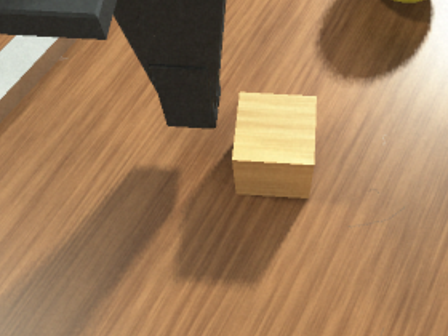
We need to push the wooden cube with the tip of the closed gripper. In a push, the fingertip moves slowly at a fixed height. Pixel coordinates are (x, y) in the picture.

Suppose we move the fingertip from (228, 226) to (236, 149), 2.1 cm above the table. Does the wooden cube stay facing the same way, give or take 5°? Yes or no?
No
